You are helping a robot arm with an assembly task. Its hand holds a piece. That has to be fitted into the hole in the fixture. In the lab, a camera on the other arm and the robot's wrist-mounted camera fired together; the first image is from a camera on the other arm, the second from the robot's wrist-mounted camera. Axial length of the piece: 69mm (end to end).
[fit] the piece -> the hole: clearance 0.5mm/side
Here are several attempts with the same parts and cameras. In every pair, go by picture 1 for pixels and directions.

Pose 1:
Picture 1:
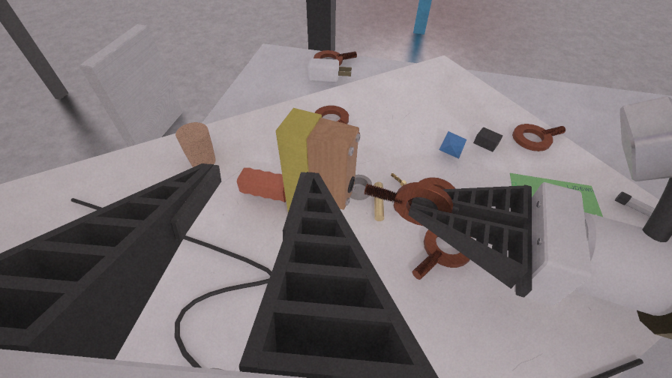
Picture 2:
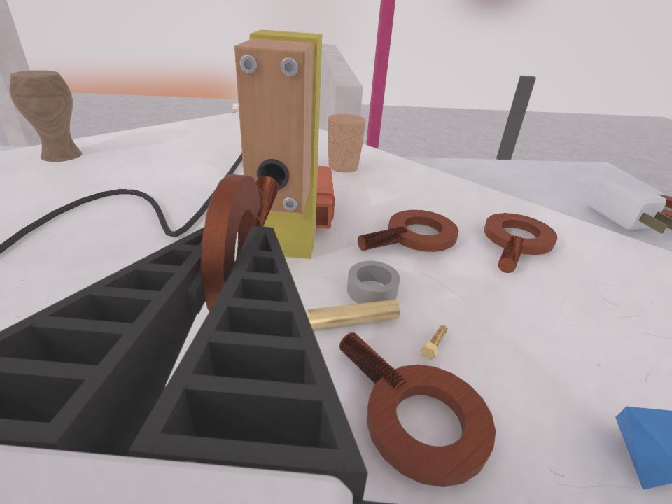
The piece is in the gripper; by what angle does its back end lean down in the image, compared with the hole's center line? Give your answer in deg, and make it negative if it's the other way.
0
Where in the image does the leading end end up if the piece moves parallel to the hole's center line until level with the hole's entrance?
(352, 184)
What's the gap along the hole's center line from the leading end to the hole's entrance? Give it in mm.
11.6 mm

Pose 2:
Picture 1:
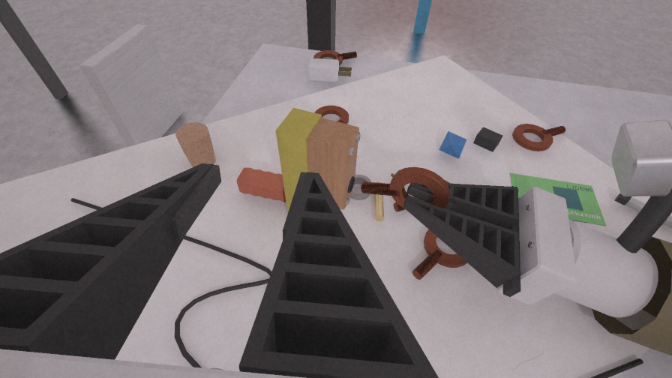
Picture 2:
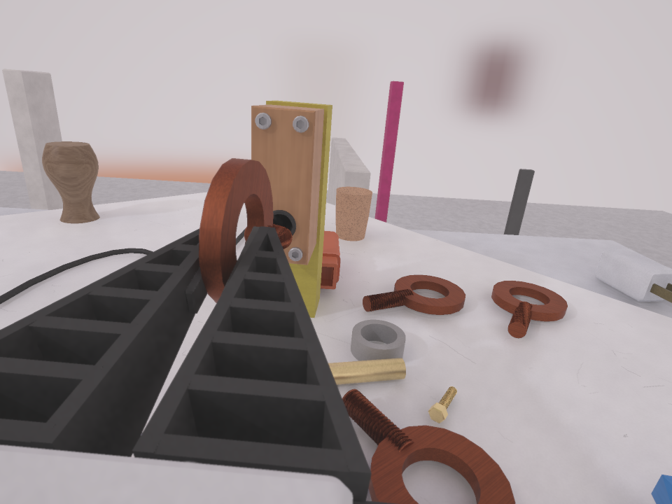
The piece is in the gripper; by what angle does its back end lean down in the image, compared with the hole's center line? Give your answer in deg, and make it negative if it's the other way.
-10
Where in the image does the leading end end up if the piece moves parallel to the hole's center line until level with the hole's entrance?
(353, 184)
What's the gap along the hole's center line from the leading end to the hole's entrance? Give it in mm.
8.9 mm
